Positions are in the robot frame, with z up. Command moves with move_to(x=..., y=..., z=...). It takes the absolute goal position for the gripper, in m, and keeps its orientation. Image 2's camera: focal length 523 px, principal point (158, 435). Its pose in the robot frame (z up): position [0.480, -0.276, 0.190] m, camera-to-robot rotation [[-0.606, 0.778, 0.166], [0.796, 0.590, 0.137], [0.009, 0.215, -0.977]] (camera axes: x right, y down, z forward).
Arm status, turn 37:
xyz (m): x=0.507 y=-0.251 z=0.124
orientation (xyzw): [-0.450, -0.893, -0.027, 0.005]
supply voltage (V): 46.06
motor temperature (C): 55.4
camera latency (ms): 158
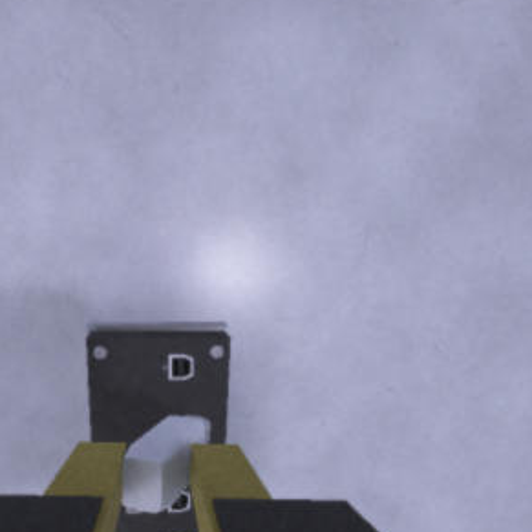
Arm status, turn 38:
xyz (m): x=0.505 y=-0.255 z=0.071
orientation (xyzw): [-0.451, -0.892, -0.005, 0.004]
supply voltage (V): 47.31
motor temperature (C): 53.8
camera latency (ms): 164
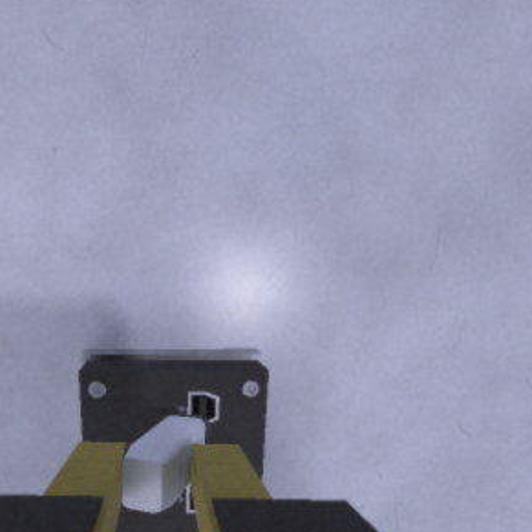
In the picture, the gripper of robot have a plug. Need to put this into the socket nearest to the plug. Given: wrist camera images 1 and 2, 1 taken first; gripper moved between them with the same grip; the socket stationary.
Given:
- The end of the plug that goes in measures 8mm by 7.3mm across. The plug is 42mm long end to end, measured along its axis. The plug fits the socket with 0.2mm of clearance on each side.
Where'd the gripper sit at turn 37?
x=0.507 y=-0.251 z=0.124
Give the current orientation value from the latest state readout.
[-0.451, -0.892, -0.005, 0.004]
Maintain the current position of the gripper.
move_to(x=0.505, y=-0.255, z=0.071)
